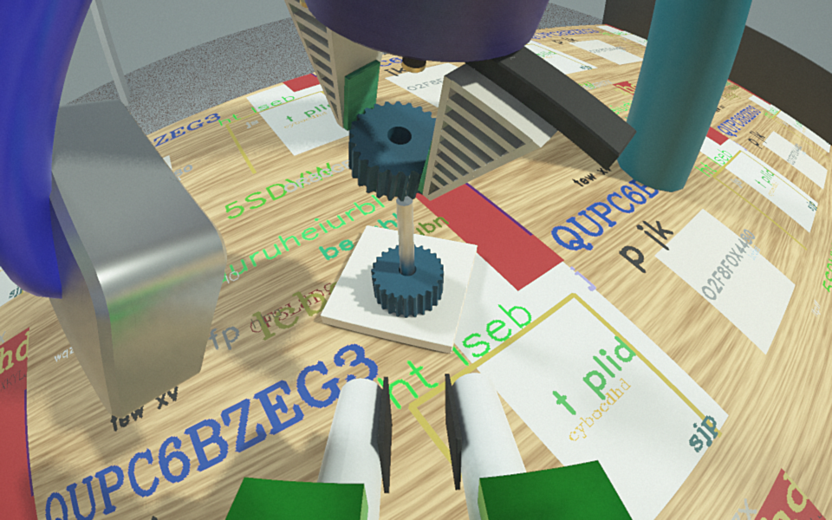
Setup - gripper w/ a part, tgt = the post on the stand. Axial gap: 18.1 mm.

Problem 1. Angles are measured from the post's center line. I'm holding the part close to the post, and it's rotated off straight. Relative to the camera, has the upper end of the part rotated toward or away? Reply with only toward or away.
toward
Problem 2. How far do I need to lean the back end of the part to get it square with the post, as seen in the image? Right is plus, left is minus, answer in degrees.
-8°
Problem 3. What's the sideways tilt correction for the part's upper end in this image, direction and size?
Left, 8°
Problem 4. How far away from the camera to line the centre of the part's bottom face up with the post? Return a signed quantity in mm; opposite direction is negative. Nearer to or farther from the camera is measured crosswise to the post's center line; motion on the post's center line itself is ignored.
-0.8
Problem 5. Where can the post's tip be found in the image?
(404, 200)
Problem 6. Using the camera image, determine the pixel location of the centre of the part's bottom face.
(394, 162)
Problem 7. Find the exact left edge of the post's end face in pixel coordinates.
(395, 201)
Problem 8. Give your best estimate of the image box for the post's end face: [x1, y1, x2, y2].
[395, 195, 412, 206]
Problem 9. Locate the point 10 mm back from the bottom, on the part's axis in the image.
(397, 145)
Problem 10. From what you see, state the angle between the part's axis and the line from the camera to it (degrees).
38
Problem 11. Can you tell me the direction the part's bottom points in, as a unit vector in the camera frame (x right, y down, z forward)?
[-0.15, 0.41, 0.90]
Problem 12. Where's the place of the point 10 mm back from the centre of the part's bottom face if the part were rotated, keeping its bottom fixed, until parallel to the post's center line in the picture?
(393, 139)
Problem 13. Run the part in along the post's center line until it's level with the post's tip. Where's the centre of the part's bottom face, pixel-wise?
(396, 199)
